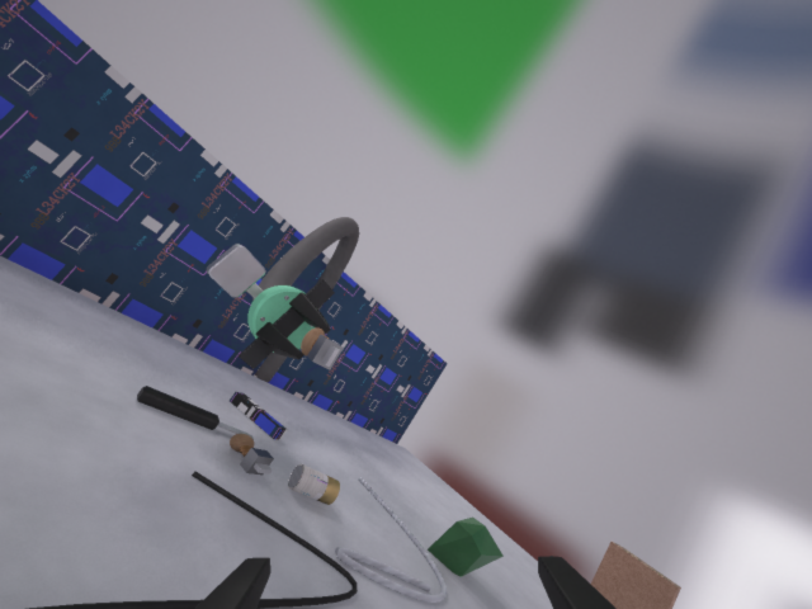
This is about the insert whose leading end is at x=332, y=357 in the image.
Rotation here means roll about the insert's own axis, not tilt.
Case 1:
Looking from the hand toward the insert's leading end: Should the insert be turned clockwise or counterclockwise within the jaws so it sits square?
Counterclockwise

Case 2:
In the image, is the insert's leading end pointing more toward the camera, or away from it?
Toward
